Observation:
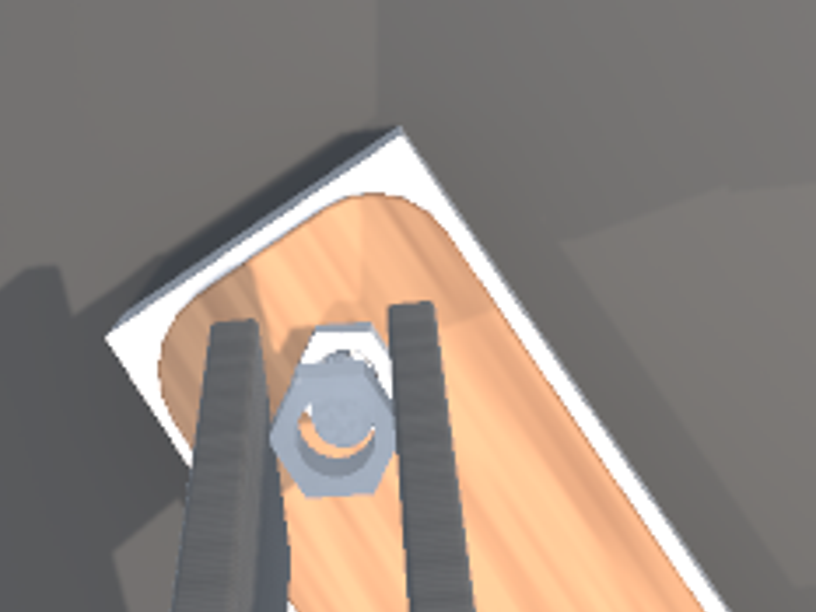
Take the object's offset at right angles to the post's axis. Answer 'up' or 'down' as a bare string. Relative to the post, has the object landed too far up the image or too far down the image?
up

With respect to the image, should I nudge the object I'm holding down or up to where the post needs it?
down
